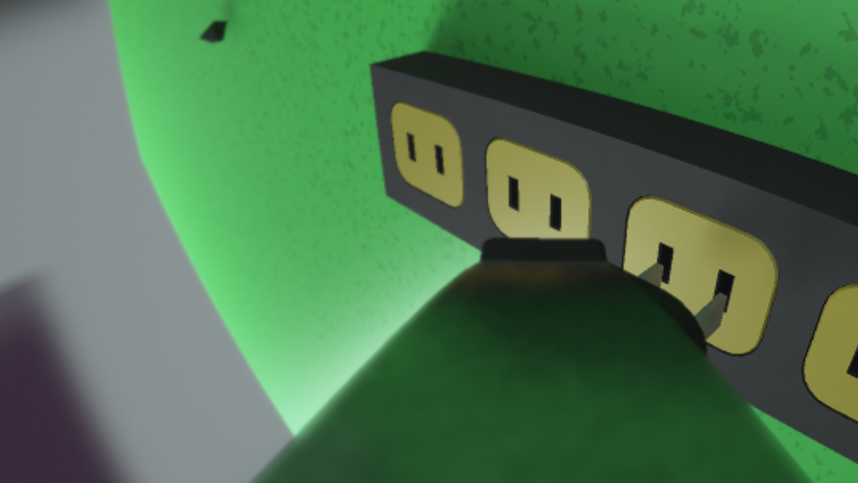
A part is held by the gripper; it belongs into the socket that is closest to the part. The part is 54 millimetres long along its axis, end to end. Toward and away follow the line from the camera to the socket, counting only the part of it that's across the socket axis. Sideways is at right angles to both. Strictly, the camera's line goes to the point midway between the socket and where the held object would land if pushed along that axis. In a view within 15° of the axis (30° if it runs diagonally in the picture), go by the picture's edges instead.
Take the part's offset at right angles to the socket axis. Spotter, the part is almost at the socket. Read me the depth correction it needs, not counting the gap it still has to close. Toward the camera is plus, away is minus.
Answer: -2.3 mm

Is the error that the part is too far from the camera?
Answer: No

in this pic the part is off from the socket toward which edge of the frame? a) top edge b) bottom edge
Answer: b

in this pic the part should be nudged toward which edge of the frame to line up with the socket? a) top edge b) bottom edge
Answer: a

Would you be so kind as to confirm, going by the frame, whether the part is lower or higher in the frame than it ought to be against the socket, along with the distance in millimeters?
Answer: Lower, 1.7 mm
